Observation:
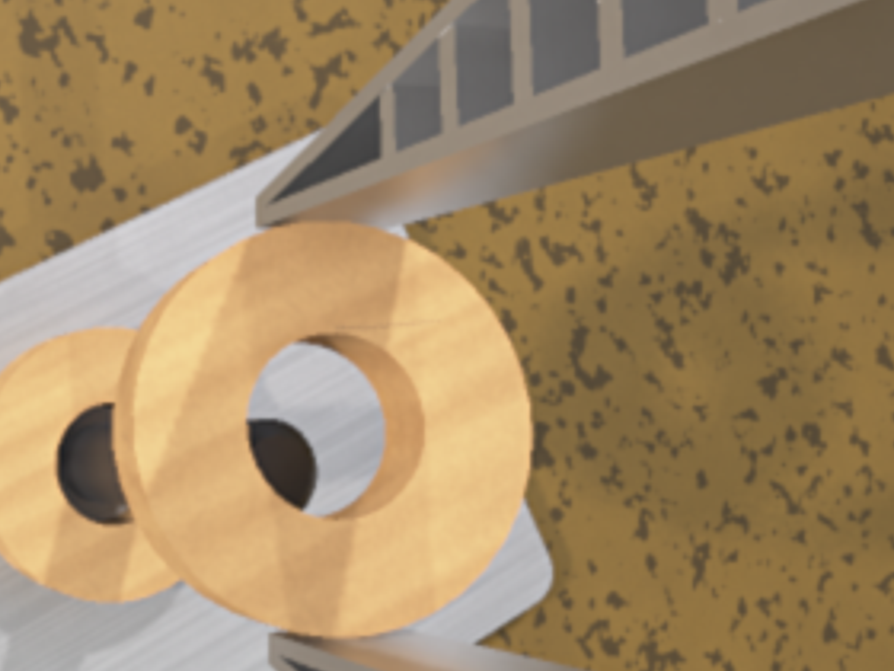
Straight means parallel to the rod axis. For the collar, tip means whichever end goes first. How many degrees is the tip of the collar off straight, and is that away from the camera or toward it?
8°, away from the camera
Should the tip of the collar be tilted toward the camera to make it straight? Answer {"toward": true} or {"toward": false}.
{"toward": true}
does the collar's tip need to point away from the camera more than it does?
no
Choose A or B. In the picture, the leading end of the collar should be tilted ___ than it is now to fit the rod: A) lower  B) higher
B
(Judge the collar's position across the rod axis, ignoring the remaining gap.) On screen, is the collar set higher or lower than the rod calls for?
higher
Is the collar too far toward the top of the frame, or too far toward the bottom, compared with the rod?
Too far toward the top
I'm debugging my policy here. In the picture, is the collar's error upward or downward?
Upward
